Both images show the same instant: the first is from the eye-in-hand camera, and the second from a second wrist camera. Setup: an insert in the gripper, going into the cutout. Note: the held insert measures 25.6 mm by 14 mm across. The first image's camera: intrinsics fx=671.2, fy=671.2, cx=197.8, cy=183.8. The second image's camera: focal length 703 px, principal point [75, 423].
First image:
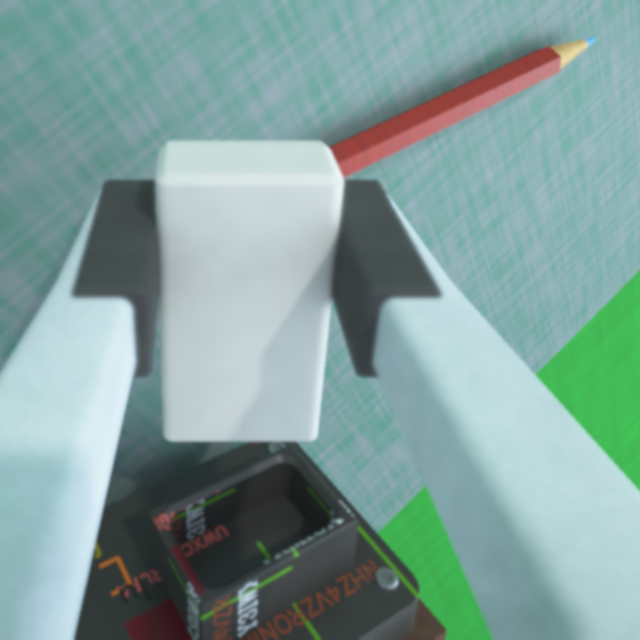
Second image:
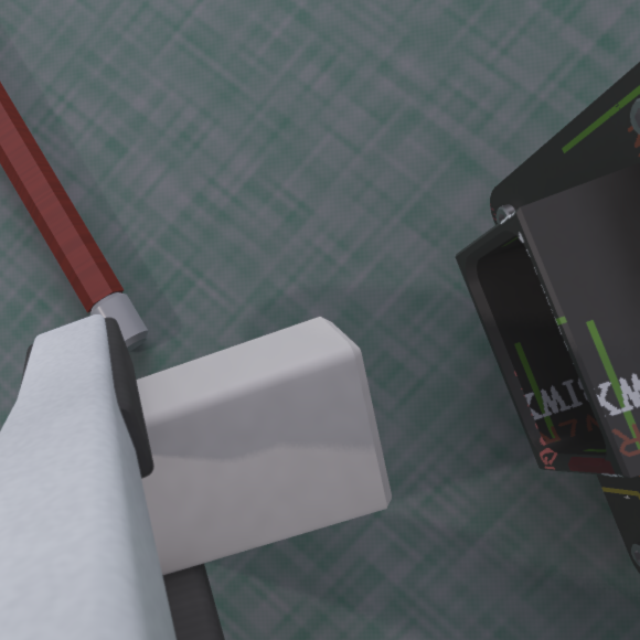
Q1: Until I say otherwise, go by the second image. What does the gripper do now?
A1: Turn the insert 29° anticlockwise, as seen from its back end. Shift the insert 5 mm nearer to the camera. Then slide it straight in.
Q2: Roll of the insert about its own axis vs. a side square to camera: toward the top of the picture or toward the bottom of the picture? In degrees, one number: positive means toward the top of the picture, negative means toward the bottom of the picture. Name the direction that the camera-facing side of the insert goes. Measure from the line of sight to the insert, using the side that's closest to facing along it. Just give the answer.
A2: -30
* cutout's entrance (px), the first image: [251, 515]
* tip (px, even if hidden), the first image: [238, 415]
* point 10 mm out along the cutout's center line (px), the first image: [252, 475]
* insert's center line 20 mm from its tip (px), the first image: [241, 322]
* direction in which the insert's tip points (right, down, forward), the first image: [0.00, 0.90, 0.43]
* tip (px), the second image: [361, 409]
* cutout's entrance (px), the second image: [528, 352]
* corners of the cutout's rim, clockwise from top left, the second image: [464, 266], [515, 232], [607, 458], [540, 455]
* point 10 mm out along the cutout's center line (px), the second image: [448, 379]
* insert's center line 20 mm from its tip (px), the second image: [220, 454]
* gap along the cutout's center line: 20 mm
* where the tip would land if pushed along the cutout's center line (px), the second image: [513, 357]
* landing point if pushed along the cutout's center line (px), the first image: [237, 497]
